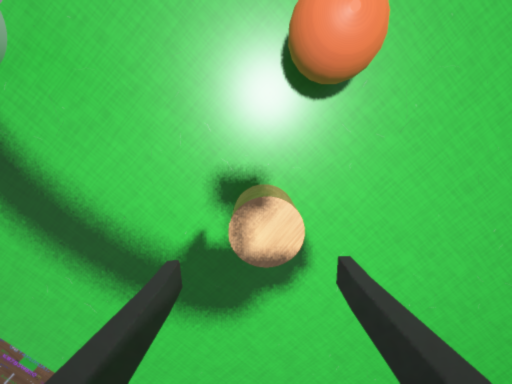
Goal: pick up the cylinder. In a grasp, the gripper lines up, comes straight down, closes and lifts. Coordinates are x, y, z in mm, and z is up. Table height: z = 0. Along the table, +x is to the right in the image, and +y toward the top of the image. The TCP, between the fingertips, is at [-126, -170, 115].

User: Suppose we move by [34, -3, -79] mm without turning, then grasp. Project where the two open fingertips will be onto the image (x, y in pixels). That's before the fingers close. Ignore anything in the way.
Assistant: [243, 229] and [342, 226]

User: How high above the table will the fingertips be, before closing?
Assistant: 36 mm

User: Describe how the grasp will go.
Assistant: A finger hits the cylinder on the way in.

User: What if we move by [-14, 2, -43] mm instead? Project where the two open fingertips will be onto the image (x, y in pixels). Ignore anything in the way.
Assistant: [180, 240] and [300, 236]

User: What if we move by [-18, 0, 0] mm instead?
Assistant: [152, 274] and [307, 270]

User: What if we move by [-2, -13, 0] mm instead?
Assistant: [178, 292] and [331, 289]

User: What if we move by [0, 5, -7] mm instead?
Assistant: [183, 260] and [333, 256]

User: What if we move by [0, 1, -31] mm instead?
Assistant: [194, 248] and [322, 244]

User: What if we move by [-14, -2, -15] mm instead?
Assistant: [168, 263] and [309, 260]

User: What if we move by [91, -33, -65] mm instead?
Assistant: [303, 264] and [406, 261]

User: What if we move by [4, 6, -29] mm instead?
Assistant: [198, 243] and [328, 240]
